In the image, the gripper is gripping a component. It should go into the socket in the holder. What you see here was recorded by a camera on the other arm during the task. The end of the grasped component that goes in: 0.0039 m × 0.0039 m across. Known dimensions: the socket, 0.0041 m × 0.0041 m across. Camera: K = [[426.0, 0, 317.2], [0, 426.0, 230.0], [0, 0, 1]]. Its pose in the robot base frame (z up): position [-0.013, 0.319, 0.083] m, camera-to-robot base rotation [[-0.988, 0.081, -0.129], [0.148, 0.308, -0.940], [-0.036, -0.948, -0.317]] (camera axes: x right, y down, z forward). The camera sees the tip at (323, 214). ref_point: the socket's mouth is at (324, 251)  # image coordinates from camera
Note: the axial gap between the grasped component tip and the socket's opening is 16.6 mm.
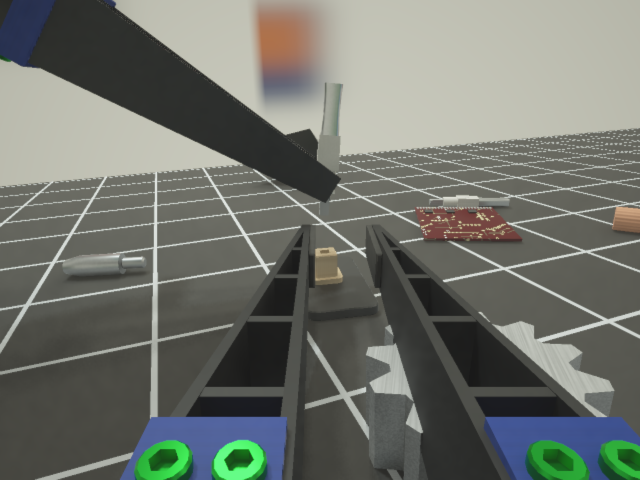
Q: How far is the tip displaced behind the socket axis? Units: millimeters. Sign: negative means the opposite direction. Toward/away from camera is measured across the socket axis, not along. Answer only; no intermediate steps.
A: 0

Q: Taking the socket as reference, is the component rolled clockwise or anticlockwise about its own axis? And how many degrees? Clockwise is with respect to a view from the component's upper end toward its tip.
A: Can't tell exactly from this view: somewhere between 25° clockwise and 26° anticlockwise. I'd look again from closer, or from another side.

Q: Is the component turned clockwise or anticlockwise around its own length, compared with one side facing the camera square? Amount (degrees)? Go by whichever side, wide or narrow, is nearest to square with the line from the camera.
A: Unclear from this view: somewhere between 17° clockwise and 34° anticlockwise. I'd look again from closer, or from another side.

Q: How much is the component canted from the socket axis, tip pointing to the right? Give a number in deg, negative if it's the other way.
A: -6

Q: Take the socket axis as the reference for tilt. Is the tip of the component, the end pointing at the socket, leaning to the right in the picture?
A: No

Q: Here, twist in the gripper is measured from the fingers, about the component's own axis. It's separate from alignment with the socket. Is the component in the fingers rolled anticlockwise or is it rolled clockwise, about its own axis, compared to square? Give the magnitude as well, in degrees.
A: Hard to tell from this view: probably between 48° clockwise and 3° anticlockwise. I'd look again from closer, or from another side.

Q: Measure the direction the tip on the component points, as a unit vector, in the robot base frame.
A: [0.13, 0.13, -0.98]

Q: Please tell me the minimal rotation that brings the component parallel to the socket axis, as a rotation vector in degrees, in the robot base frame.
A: [-8, 8, 0]

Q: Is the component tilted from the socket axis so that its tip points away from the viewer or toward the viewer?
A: Toward

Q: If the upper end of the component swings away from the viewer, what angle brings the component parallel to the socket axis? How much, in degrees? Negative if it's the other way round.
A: -9
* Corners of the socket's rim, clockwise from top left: (319, 250), (328, 249), (330, 252), (320, 253)
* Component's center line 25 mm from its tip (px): (328, 154)
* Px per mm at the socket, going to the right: 2.3
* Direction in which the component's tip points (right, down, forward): [-0.07, 0.98, 0.17]
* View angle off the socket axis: 69°
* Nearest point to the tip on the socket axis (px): (323, 214)
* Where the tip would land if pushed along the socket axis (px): (324, 251)
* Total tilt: 11°
